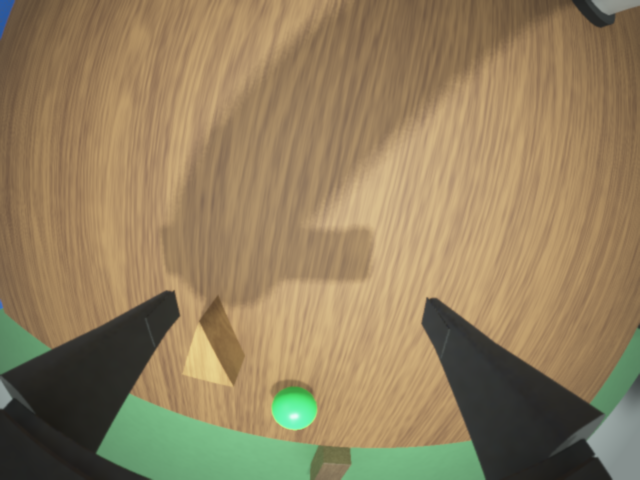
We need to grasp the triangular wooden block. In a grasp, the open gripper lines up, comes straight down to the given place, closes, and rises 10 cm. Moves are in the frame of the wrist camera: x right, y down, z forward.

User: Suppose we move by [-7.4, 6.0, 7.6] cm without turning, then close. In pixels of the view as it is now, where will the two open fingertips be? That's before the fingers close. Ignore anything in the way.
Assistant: [154, 346] and [276, 363]

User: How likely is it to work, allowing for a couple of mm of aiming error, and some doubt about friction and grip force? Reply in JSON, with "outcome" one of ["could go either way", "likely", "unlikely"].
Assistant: {"outcome": "likely"}

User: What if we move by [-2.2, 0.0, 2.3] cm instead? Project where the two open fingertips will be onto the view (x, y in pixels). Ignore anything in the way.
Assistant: [164, 290] and [362, 300]

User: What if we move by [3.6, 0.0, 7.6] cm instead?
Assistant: [282, 280] and [431, 280]
